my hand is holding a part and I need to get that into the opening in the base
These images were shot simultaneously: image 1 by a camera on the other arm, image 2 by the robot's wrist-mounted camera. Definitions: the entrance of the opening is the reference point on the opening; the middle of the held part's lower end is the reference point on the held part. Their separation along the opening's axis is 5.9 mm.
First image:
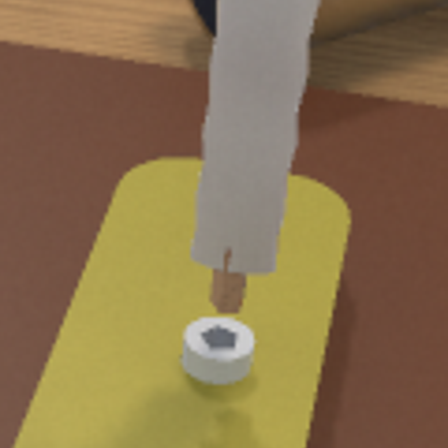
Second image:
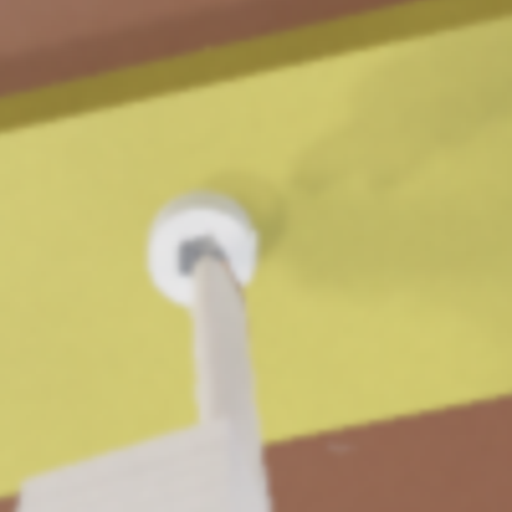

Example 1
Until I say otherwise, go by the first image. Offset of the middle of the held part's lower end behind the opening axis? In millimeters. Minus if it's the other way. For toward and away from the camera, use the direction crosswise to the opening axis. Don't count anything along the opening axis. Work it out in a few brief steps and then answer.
The first image: tip at x=227, y=304, opening at x=219, y=337
The second image: tip at x=216, y=282, opening at x=201, y=258
Let g be the gap along the axis, d the offset away from the first image's camera, and s the offset to the right in the first image
s ≈ 0.2 mm
In the first image it looks 3.9 mm out along the axis: 0.79 g + 0.61 d = 3.9
In the second image it looks 1.2 mm across the axis (right is positive): -0.95 d - 0.32 s = 1.2
Solving: g = 6.0 mm, d = -1.3 mm
Final answer: -1.3

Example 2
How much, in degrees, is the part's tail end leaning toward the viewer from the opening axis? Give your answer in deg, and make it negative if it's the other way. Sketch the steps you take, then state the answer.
If it were straight, the part would be seen about 54° from end-on
It's seen about 51° from end-on
Its tail end leans 54 - 51 = 3° toward the viewer, so its tip points away from the viewer
Final answer: 3
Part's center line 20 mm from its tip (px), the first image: x=247, y=153
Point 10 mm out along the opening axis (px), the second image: x=200, y=313
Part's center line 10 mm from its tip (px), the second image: x=221, y=342
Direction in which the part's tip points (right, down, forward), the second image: [-0.04, -0.57, 0.82]
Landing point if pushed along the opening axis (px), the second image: x=216, y=251
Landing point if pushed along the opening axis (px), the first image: x=220, y=344
